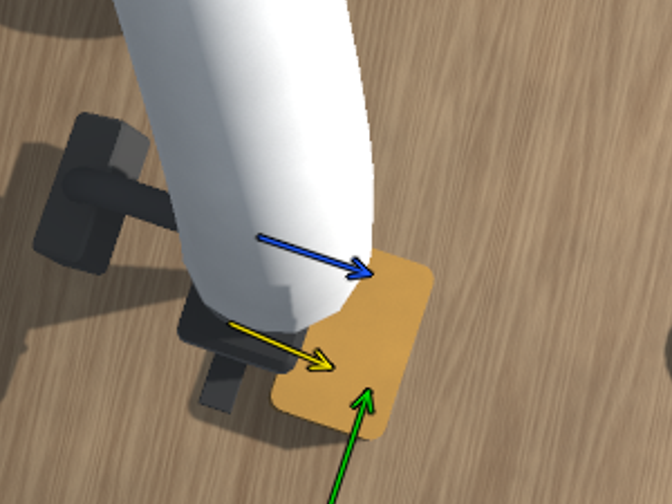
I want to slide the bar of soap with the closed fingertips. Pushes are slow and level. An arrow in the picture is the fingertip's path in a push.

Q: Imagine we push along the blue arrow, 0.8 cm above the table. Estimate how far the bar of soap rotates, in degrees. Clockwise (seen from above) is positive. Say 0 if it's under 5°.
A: 30
